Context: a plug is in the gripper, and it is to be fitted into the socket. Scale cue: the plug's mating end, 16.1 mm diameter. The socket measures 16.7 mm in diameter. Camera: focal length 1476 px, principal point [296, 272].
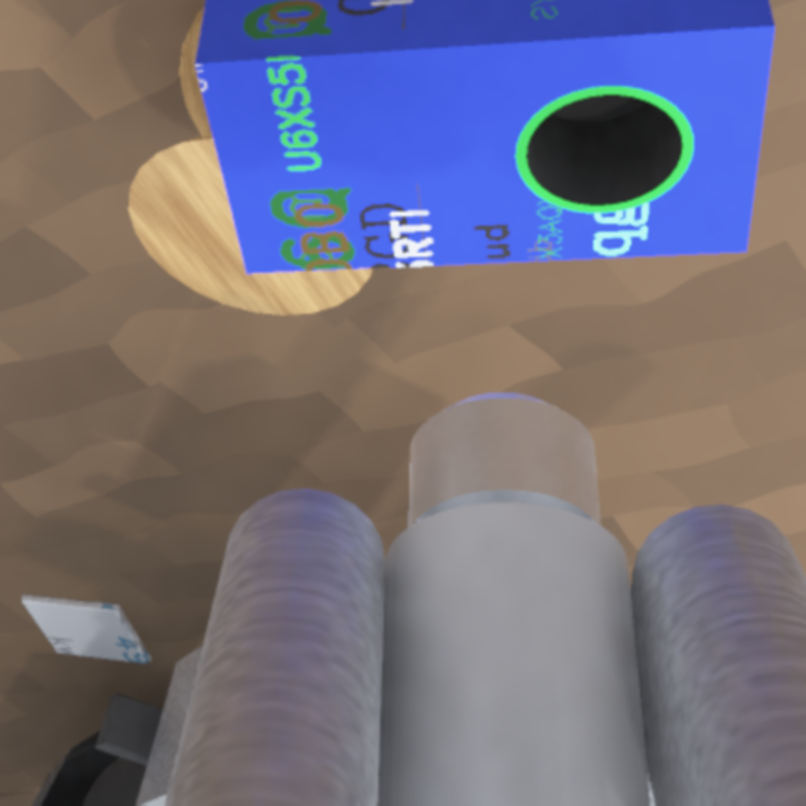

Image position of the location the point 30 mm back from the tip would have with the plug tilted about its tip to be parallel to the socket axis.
[510, 754]

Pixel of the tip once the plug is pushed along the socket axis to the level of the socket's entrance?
[491, 125]

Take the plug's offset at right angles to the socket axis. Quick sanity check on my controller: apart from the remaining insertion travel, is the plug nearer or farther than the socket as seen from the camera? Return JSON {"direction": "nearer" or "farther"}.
{"direction": "nearer"}

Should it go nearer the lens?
No

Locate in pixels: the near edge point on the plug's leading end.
[496, 392]

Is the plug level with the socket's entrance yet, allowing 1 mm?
no

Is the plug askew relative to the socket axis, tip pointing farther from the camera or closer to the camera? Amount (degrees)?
0.0°

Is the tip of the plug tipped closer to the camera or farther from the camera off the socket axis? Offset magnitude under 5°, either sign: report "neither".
neither

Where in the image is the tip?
[501, 430]

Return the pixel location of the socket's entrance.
[603, 152]

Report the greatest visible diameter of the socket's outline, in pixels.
158 px

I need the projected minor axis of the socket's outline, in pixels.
111 px

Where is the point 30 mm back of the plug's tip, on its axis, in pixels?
[510, 754]

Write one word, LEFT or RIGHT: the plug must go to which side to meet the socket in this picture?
RIGHT

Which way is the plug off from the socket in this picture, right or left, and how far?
Left, 11.7 mm

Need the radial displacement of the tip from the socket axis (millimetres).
12.8 mm
